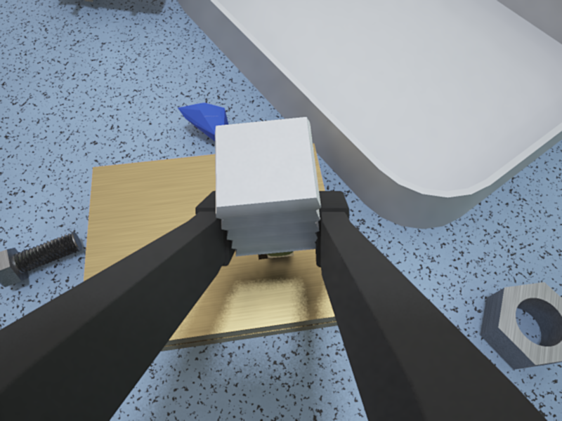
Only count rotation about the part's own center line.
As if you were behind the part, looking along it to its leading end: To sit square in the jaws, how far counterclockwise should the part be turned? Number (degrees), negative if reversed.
-6.2
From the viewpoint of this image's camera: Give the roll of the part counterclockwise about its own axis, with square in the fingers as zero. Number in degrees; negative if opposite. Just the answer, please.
6.2
